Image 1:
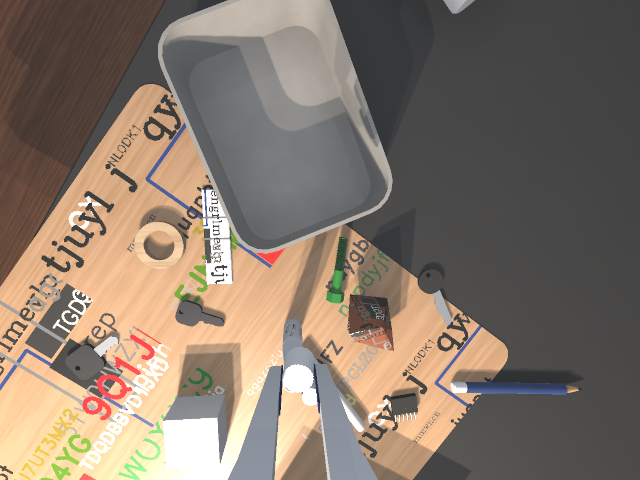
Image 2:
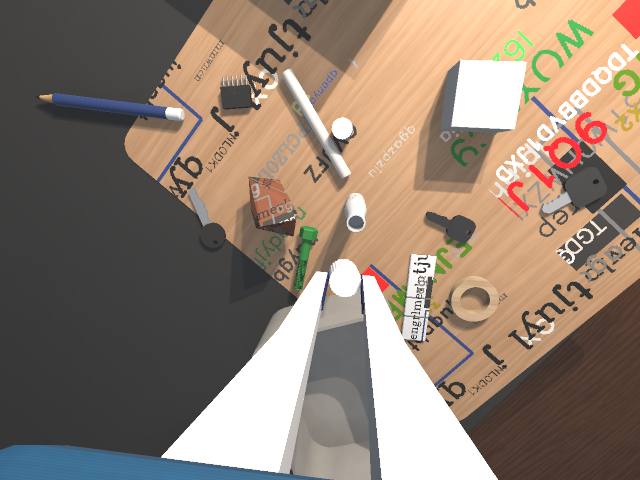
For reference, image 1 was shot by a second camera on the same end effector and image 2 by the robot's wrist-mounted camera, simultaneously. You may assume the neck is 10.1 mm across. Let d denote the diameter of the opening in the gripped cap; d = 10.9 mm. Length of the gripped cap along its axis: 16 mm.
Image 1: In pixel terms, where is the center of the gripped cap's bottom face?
(300, 359)
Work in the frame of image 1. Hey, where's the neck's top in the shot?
(292, 384)
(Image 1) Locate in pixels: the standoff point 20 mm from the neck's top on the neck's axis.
(291, 405)
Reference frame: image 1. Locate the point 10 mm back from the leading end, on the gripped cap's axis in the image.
(298, 371)
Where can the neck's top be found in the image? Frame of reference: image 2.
(355, 223)
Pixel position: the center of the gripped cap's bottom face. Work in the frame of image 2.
(343, 273)
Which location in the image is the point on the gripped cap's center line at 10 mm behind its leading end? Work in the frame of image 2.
(344, 278)
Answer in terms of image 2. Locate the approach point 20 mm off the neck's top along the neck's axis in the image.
(356, 231)
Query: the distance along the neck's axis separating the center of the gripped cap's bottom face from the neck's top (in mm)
17.0
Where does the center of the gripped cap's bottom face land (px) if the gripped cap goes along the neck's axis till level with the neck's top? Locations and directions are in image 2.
(344, 263)
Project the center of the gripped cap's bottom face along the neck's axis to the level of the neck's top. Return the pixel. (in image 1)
(299, 345)
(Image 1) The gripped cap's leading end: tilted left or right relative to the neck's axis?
Right
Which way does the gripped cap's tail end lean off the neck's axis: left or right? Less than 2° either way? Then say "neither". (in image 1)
Left
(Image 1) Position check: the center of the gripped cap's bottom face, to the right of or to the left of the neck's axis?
Right
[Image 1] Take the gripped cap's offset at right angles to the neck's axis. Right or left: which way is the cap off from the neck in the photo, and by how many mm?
Right, 4.5 mm
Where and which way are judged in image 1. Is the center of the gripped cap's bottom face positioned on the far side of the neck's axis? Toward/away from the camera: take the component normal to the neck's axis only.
No
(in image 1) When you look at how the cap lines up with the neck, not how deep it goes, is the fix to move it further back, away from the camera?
Yes
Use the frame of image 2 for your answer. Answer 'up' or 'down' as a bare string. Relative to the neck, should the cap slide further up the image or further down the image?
up
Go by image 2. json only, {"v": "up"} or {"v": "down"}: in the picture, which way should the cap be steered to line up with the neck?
{"v": "up"}
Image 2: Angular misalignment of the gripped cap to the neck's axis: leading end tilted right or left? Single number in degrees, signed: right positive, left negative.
-5
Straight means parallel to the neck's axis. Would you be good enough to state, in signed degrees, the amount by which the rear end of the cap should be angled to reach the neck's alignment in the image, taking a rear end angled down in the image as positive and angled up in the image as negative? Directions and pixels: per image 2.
+5°
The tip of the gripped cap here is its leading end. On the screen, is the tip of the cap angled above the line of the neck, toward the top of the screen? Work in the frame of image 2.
No
